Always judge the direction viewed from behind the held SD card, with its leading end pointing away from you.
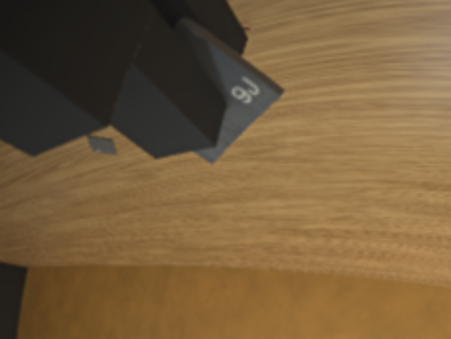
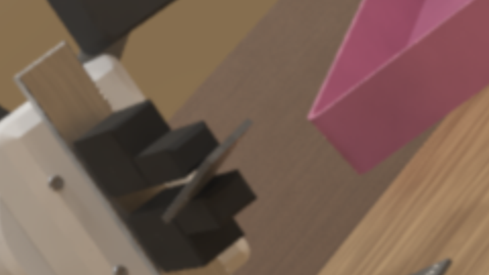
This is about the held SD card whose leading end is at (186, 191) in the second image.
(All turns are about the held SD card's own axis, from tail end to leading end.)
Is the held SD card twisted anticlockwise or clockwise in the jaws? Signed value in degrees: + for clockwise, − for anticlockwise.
+19
